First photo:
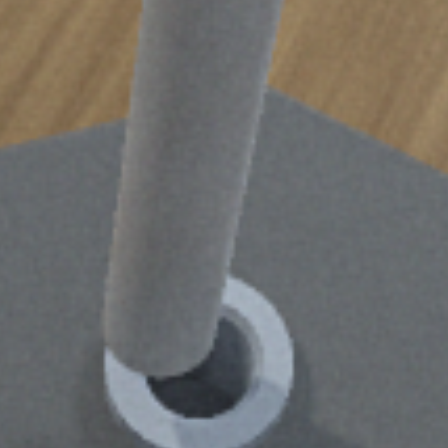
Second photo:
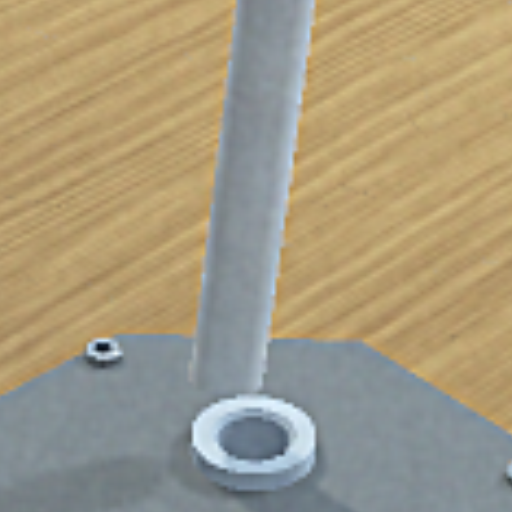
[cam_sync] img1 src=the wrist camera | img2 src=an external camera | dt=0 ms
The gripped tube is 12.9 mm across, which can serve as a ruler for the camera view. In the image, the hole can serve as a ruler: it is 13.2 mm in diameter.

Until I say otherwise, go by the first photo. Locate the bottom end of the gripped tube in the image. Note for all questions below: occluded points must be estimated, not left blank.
(159, 325)
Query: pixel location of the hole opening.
(199, 360)
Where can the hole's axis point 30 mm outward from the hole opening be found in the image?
(215, 249)
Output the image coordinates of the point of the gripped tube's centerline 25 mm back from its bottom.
(181, 194)
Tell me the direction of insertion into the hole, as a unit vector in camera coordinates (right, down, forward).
[-0.11, 0.61, 0.78]
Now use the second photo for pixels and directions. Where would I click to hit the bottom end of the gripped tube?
(226, 379)
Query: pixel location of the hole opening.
(253, 434)
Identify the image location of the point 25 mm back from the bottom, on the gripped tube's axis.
(242, 255)
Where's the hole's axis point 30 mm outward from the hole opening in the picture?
(258, 299)
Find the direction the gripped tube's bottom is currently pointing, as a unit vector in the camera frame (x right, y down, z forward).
[-0.11, 0.86, 0.50]
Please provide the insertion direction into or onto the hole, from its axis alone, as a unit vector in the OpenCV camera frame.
[-0.01, 0.79, 0.61]
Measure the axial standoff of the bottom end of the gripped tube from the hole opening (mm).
12
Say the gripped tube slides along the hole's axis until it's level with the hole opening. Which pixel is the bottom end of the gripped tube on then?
(224, 430)
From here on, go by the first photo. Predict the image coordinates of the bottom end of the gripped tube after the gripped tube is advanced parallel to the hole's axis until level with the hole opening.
(155, 366)
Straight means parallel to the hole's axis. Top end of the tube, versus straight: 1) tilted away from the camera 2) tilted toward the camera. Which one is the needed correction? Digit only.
2
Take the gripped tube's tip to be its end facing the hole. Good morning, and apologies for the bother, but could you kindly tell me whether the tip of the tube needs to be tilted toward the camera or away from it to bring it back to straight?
Away
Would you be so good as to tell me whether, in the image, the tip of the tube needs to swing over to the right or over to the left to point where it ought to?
It needs to swing 2° over to the right.
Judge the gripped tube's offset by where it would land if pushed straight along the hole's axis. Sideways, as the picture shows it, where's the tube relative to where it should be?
Too far left
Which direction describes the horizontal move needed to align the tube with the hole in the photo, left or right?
Right
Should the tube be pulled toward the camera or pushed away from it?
pushed
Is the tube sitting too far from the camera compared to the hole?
No
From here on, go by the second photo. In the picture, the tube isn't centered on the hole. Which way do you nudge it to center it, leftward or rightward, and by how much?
Rightward, 5 mm
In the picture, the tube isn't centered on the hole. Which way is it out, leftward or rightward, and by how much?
Leftward, 5 mm
